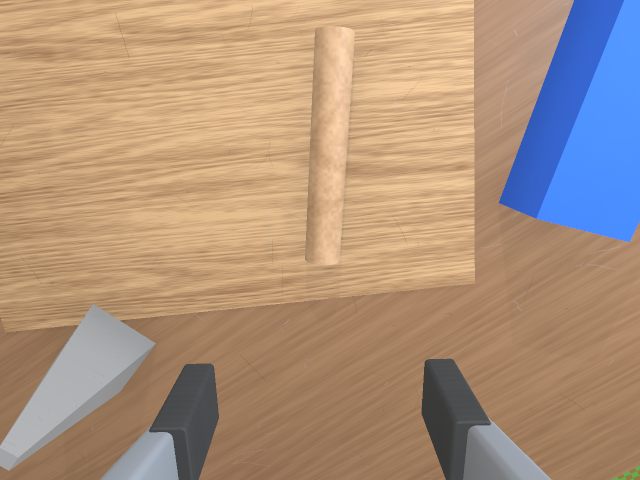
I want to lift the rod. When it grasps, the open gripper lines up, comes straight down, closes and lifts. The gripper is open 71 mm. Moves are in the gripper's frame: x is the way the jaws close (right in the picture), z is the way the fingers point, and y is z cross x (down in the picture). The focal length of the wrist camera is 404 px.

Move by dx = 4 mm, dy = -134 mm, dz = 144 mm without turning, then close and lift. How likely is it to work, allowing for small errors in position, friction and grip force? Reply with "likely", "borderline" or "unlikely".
likely

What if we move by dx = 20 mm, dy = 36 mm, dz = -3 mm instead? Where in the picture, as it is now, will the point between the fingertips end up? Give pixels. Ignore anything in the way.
(376, 479)

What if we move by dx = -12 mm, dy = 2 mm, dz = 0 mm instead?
(285, 396)

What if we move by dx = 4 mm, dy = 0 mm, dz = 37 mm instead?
(328, 336)

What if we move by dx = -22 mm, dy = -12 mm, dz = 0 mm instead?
(254, 359)
